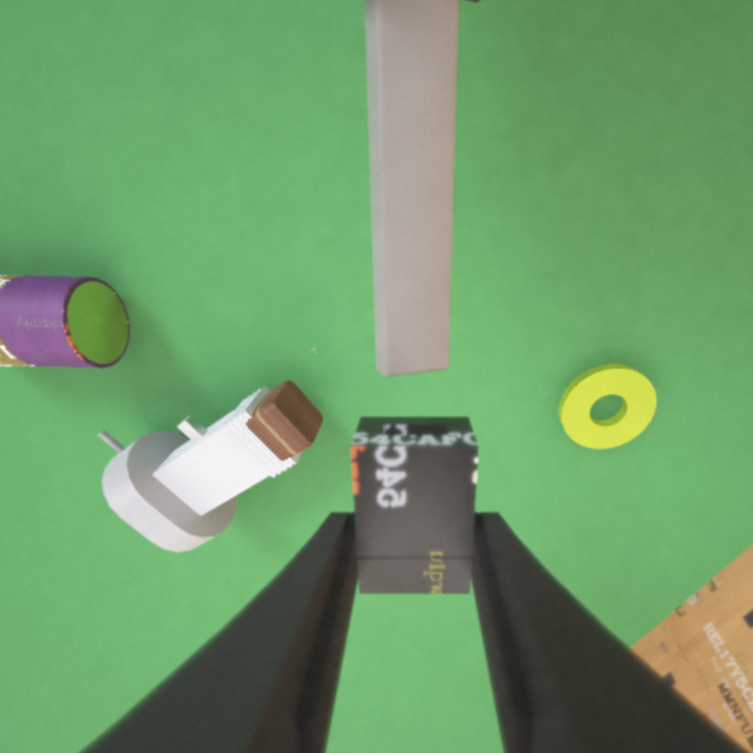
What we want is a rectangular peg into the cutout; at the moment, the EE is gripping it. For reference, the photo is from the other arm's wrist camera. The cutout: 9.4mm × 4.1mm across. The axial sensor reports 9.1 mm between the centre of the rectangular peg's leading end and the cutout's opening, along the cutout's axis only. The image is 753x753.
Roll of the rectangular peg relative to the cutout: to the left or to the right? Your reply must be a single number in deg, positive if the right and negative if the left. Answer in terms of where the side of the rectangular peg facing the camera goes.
26

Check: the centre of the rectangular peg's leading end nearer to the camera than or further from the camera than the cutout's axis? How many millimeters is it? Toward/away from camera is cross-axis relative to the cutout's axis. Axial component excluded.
2.6 mm nearer

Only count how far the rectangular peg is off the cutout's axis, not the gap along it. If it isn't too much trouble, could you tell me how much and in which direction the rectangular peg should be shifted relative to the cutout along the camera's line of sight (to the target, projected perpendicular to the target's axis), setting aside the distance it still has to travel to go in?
2.6 mm away from the camera

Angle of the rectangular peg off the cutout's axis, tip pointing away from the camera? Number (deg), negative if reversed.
0

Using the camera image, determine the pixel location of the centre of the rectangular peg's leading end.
(412, 370)

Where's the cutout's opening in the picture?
(414, 430)

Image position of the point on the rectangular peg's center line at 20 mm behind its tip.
(412, 192)

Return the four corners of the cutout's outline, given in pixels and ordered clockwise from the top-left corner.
(381, 424), (447, 424), (449, 435), (379, 435)

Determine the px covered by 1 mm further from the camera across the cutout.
2.7

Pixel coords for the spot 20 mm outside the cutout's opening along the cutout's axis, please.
(414, 279)

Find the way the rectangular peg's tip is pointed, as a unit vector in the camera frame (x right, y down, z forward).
[0.00, 0.93, 0.36]

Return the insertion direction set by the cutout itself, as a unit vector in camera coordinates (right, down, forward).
[0.00, 0.93, 0.36]

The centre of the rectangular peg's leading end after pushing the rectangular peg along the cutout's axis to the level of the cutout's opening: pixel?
(412, 437)

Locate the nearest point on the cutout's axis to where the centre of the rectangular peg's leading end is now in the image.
(414, 365)
